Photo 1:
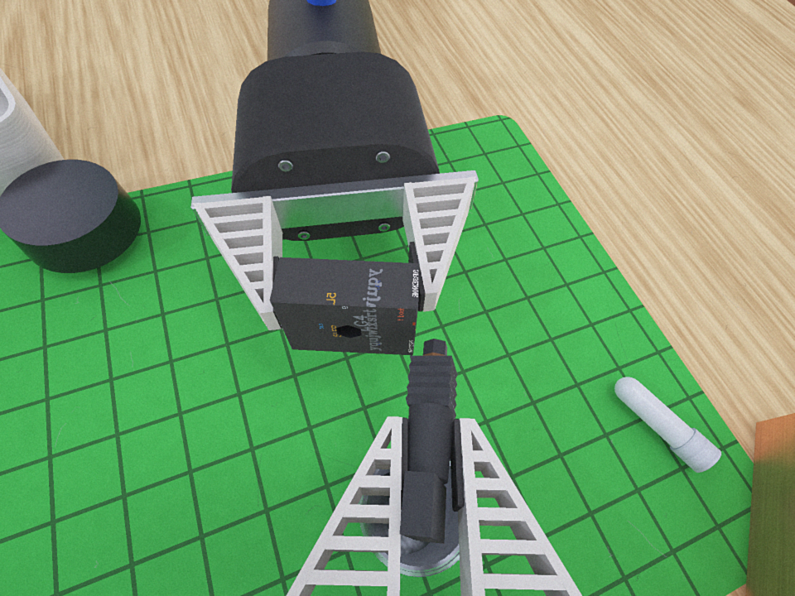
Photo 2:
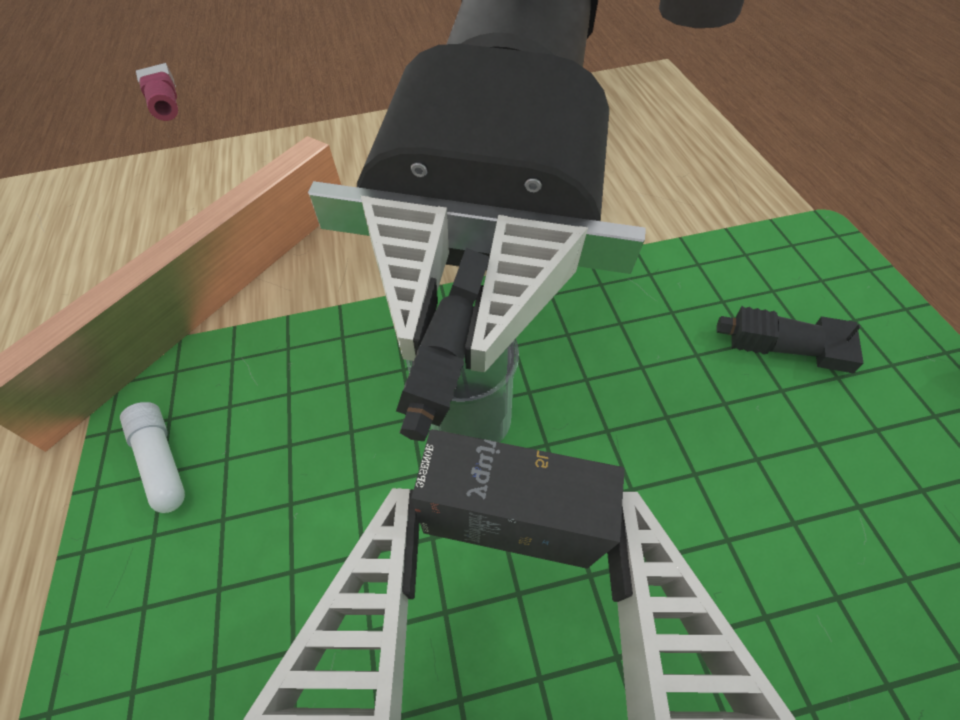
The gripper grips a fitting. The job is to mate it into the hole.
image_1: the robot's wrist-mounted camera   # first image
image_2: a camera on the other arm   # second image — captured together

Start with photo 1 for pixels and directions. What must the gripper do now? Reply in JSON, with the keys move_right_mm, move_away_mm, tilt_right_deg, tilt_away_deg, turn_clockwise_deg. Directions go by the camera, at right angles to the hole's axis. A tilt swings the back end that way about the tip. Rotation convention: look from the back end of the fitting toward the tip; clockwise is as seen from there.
{"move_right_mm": -27.7, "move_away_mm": 1.9, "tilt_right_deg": 3, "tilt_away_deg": 0, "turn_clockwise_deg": 14}

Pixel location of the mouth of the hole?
(348, 331)

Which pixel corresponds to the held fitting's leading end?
(435, 343)

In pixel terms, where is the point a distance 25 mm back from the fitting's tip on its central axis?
(430, 423)

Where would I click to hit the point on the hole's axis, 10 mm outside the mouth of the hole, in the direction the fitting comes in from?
(345, 360)

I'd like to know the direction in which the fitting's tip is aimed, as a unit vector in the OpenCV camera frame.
[0.10, -0.85, 0.52]

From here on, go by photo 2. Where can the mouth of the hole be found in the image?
(518, 471)

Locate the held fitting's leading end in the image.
(412, 435)

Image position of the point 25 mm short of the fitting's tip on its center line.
(441, 353)

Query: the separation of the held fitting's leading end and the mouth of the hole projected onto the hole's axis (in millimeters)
3

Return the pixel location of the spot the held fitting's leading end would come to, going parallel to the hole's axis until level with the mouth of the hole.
(409, 447)

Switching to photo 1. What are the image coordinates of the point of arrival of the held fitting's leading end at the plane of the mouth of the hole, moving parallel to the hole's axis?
(435, 334)
